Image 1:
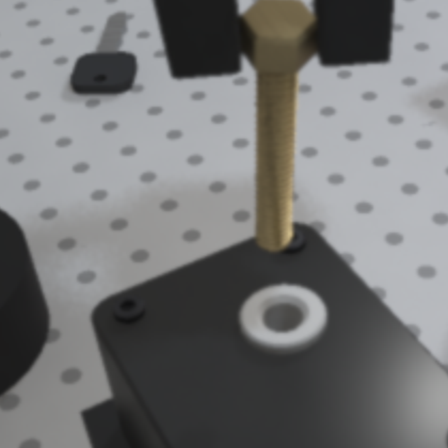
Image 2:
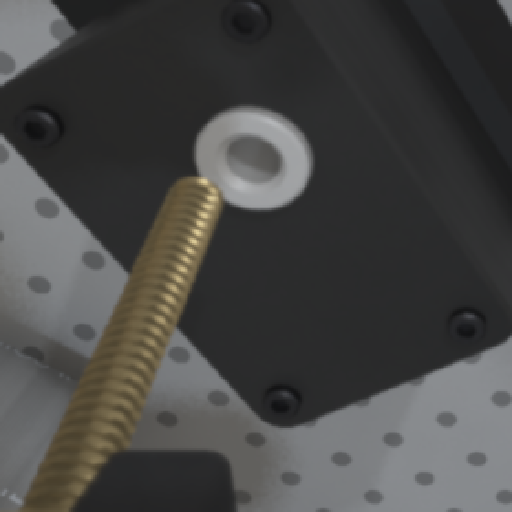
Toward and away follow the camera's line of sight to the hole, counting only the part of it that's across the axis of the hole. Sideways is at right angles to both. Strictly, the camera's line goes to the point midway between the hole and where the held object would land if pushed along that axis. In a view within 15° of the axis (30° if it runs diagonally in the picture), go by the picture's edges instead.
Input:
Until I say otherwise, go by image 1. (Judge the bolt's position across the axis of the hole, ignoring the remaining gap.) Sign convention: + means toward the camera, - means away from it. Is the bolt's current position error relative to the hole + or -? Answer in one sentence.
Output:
The error is -.

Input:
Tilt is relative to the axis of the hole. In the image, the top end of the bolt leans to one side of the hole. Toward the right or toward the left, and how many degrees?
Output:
Toward the right, 4°

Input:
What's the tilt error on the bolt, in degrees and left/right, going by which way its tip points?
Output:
4° left

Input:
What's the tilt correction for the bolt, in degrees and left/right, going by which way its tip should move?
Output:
4° right

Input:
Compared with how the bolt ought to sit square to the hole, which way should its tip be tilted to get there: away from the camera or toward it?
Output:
Toward it

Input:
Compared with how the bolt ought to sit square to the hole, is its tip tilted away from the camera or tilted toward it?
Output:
Away from the camera

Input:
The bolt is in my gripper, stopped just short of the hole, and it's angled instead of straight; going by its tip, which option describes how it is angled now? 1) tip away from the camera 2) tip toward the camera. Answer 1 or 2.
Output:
1
